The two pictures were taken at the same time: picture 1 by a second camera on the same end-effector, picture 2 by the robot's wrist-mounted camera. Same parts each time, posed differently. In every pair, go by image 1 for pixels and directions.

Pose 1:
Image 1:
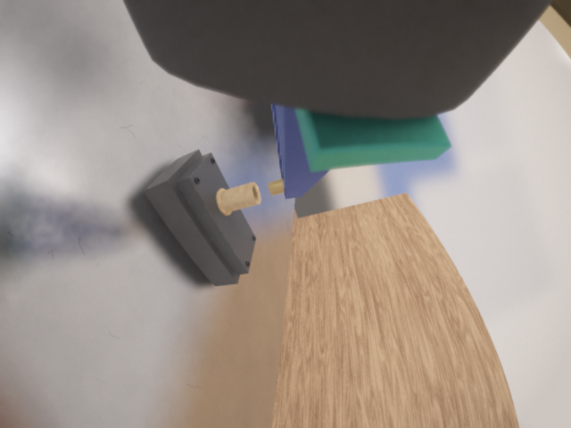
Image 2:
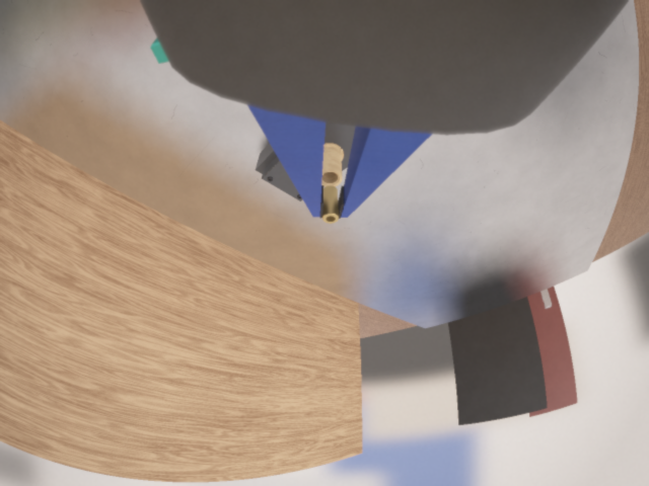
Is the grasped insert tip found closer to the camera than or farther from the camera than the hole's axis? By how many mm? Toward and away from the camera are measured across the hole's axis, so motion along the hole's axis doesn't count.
0.0 mm
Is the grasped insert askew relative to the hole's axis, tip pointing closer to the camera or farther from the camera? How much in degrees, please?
0°
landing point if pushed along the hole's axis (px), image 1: (256, 192)

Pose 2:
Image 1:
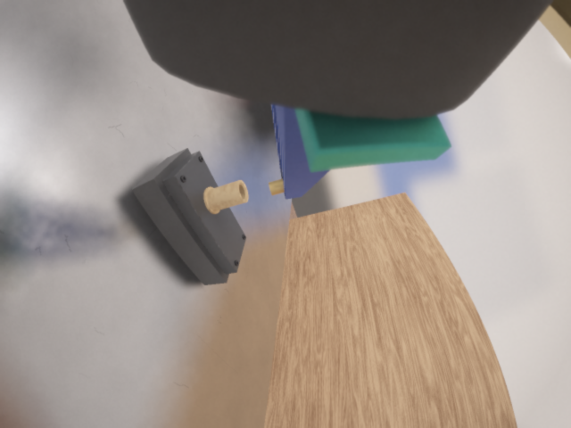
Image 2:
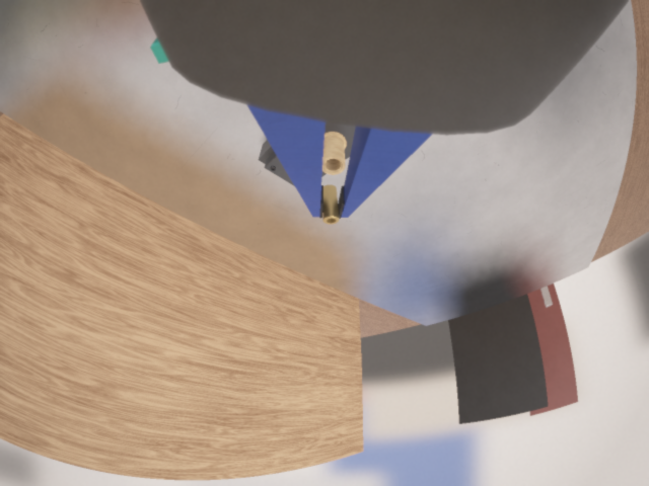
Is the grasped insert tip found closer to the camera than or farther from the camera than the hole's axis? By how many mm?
1.7 mm farther
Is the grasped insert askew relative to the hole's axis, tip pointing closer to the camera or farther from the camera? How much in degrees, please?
9° closer
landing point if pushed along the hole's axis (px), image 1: (245, 195)
